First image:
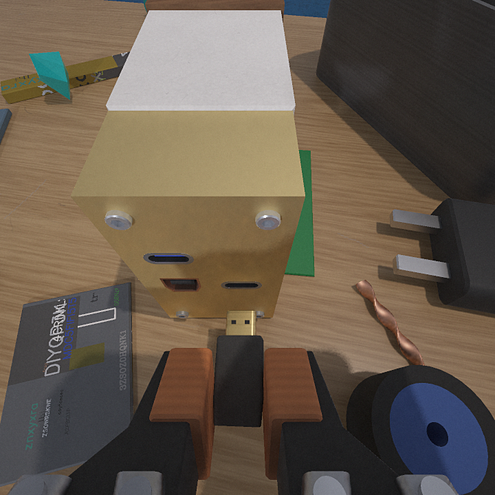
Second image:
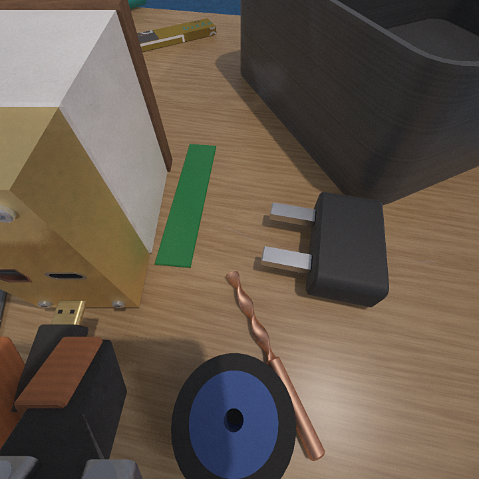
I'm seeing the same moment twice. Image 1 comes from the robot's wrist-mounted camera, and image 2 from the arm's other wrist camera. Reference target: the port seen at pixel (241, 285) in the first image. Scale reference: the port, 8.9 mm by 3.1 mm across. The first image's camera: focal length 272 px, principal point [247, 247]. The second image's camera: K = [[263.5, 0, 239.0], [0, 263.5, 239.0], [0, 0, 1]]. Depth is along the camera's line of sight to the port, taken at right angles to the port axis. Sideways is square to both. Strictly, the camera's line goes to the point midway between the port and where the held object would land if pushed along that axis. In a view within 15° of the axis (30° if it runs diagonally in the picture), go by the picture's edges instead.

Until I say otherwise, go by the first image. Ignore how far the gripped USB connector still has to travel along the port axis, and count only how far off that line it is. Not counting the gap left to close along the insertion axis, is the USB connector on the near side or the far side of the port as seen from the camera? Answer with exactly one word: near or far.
far

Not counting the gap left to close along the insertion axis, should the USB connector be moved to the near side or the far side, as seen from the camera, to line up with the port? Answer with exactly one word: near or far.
near

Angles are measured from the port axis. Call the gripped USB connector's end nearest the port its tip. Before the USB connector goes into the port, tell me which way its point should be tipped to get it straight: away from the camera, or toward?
Away
